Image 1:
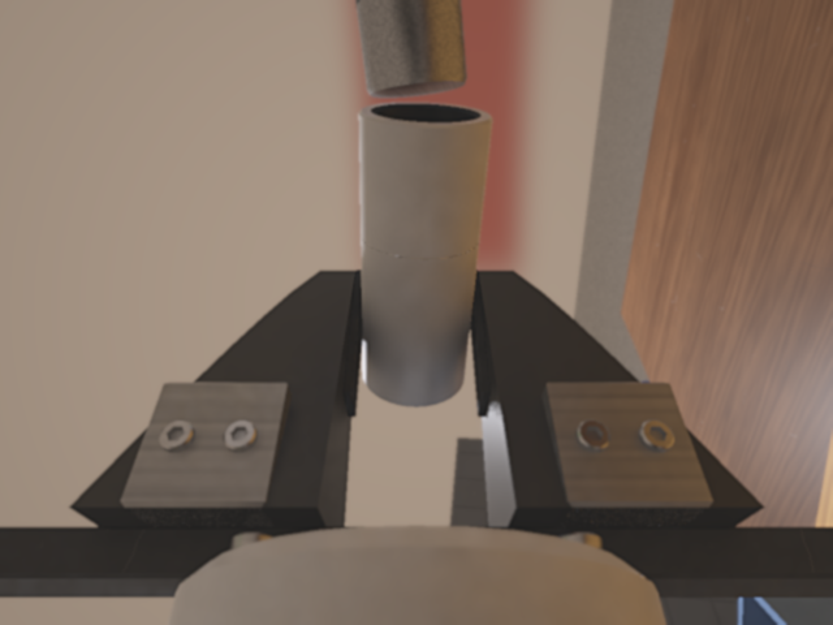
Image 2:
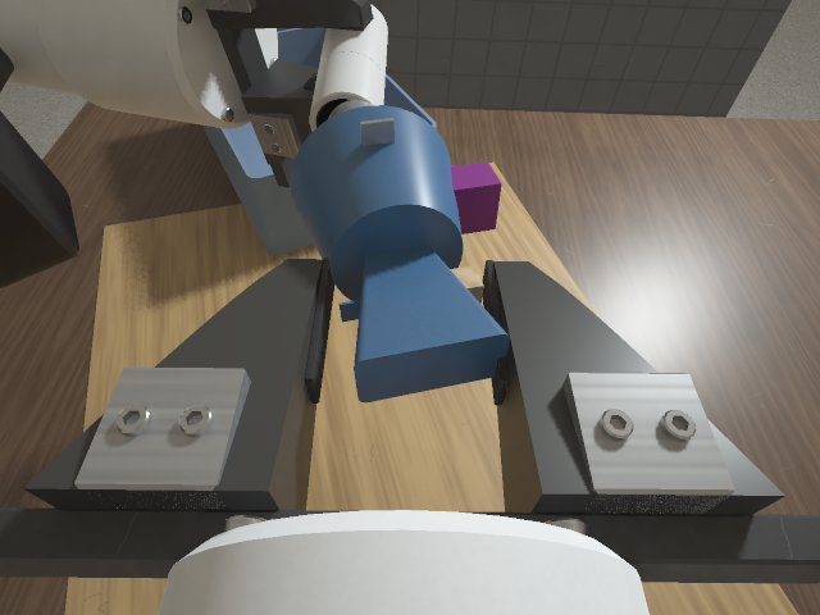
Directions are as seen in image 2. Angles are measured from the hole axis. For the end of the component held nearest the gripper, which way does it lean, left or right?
right
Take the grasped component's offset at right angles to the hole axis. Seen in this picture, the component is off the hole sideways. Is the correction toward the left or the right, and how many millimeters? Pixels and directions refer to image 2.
Toward the left, 2 mm
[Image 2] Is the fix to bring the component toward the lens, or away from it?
Away from the lens, 2 mm.
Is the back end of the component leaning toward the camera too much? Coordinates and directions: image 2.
Yes
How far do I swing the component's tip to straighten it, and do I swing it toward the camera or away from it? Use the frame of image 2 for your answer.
13°, toward the camera
